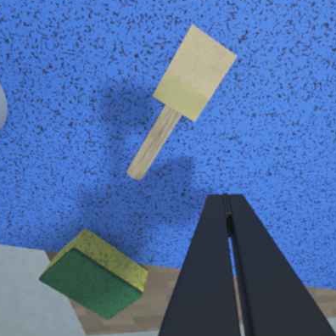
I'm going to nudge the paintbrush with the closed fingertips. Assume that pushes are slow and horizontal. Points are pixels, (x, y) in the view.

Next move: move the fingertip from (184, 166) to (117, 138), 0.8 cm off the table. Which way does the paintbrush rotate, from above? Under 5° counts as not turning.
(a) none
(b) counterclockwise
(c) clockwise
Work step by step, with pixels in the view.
In the view, it goes mostly left.
The center of mass is at (177, 102).
The push's line passes below the center of mass.
Pushing left, below the center of mass, turns it clockwise.
Answer: c
